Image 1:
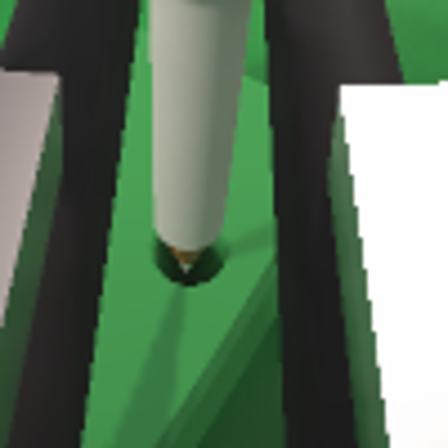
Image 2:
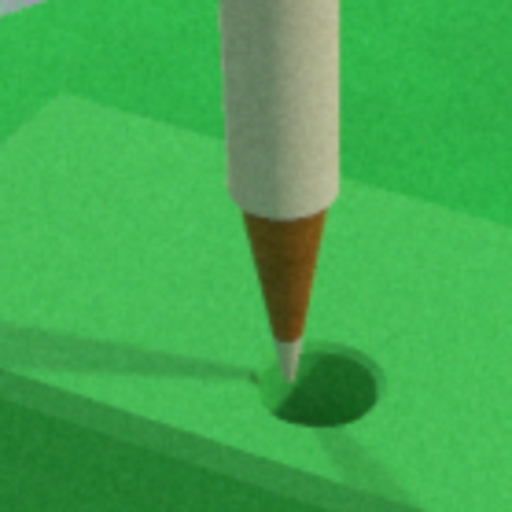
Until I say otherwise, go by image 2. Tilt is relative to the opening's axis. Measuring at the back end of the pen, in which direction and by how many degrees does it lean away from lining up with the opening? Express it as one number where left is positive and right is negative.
+2°
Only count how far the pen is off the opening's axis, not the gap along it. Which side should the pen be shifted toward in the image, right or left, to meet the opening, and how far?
Right, 3 mm
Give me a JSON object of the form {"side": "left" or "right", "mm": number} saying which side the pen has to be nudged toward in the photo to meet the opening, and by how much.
{"side": "right", "mm": 3}
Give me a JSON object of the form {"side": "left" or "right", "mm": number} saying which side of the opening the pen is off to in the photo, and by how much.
{"side": "left", "mm": 3}
